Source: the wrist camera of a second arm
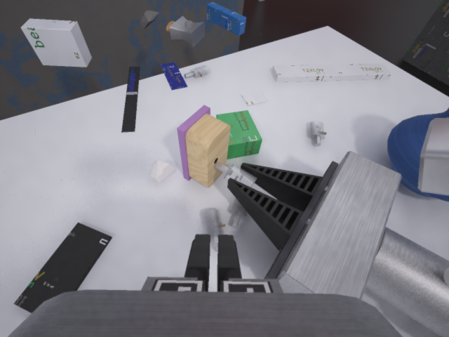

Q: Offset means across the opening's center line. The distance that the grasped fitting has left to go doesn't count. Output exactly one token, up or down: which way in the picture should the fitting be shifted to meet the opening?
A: up
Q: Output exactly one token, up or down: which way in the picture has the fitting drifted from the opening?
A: down
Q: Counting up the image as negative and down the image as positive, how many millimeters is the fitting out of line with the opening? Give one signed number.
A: +3 mm
